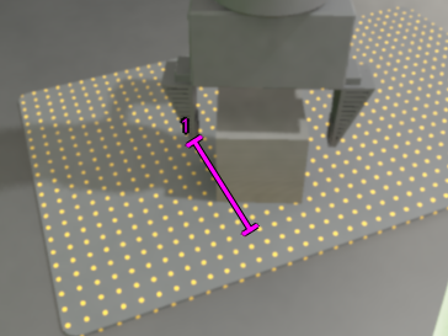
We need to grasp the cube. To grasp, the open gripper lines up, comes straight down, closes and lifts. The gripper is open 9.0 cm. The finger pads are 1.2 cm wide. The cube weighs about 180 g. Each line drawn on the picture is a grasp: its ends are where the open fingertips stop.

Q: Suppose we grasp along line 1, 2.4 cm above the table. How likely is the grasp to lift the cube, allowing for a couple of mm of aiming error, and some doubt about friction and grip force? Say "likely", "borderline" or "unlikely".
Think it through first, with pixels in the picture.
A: Open fingertips: [194, 141] and [250, 229]
Way in: clear.
The fingers overlap it by 3.5 cm from their tips.
They meet a corner or a slope.
That's too steep for friction to hold.
Answer: unlikely
